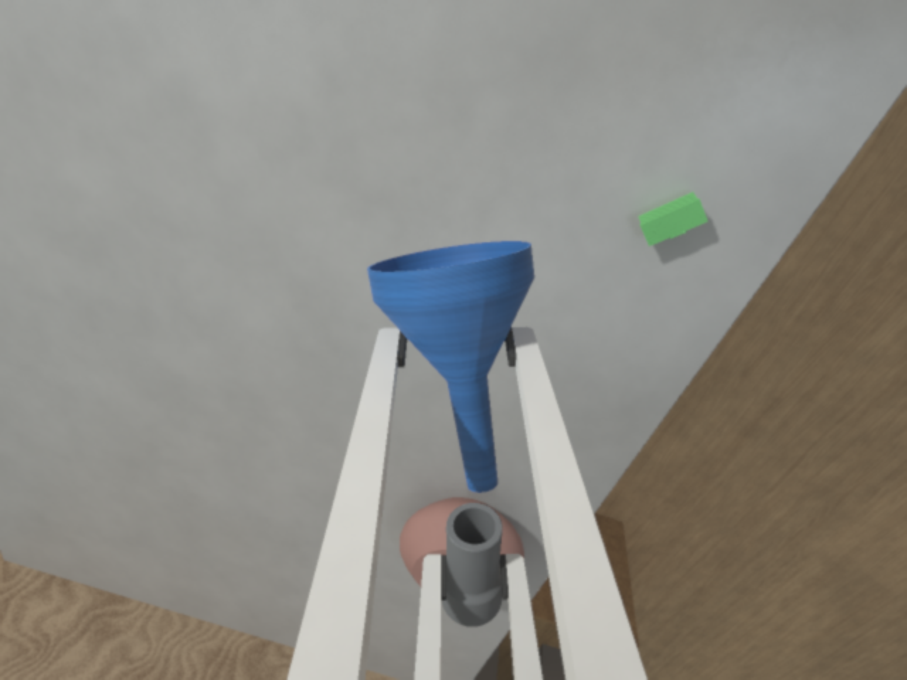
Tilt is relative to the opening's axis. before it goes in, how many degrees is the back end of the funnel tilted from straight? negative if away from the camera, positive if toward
-20°

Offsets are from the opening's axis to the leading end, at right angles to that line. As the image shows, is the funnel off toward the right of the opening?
Yes

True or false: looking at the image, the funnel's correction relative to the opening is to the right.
False

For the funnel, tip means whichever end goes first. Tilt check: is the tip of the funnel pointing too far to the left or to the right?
right

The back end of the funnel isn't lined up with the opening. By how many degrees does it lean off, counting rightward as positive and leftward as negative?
-10°
